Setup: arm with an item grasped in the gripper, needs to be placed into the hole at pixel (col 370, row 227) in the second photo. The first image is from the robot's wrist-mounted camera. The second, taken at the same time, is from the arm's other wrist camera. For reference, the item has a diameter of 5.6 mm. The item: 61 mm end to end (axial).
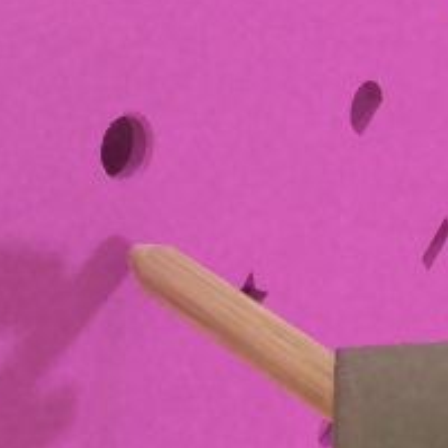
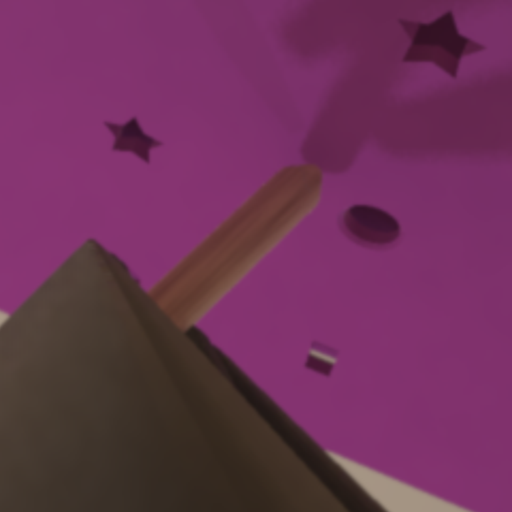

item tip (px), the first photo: (134, 253)
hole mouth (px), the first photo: (127, 149)
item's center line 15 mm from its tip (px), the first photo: (241, 326)
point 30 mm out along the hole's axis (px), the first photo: (368, 210)
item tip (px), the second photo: (313, 173)
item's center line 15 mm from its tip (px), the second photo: (239, 243)
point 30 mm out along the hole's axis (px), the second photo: (276, 436)
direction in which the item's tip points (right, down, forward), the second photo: [0.66, -0.54, 0.52]
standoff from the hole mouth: 1 mm
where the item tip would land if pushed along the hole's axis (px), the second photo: (317, 164)
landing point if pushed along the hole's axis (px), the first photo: (125, 250)

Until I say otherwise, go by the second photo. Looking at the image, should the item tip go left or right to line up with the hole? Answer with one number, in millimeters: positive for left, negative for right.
-8

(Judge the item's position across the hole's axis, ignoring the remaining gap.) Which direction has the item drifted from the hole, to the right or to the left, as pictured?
It has drifted to the left.

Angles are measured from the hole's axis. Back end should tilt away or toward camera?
away

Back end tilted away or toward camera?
toward

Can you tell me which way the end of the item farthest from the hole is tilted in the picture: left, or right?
Left

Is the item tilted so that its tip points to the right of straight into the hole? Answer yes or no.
yes

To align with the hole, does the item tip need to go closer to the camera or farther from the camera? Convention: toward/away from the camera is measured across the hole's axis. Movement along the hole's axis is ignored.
farther

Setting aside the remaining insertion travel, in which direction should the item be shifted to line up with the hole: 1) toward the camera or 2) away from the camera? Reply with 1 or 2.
2
